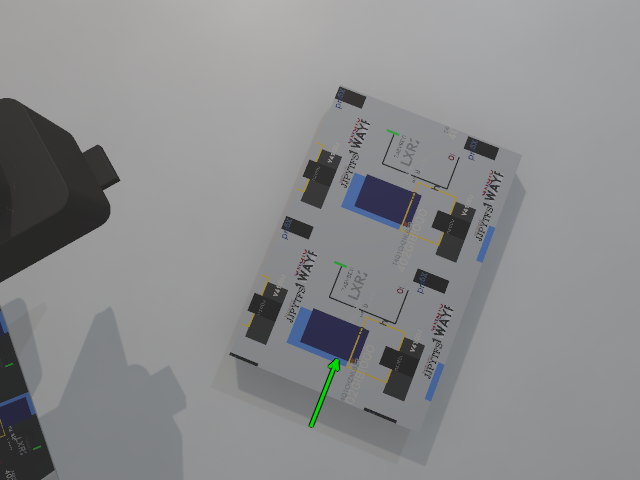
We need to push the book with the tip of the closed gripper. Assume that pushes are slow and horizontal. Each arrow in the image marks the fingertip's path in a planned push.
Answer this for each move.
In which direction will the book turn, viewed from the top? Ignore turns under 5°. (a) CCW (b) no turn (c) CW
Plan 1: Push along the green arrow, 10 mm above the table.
b
